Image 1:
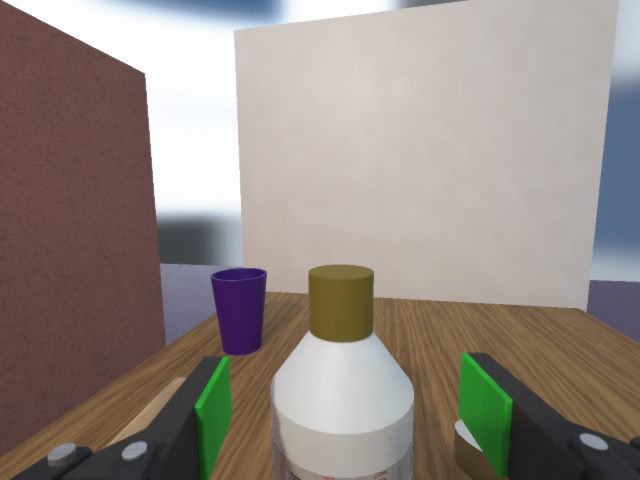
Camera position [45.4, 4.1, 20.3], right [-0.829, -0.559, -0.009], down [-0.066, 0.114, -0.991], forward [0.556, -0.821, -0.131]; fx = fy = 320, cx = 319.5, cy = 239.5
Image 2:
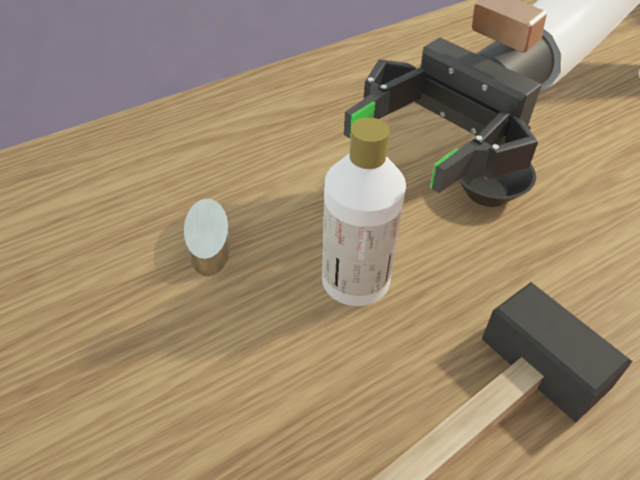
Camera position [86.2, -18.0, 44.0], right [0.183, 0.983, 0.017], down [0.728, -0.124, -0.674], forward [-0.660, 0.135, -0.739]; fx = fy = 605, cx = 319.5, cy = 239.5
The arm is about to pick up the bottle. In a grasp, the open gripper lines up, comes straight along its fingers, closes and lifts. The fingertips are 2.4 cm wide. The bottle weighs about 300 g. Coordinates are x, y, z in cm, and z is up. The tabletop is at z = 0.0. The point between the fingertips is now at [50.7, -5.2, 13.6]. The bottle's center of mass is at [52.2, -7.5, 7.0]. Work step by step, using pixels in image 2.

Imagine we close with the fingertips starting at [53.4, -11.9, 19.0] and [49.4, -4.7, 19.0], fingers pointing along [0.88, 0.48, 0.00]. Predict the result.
Open fingertips: [314, 124] and [401, 82]
Their height above the table: 19.0 cm
Way in: clear.
Between the pads: nothing. They close 0.7 cm to the side of it.
Answer: The fingers miss it, and close on air.
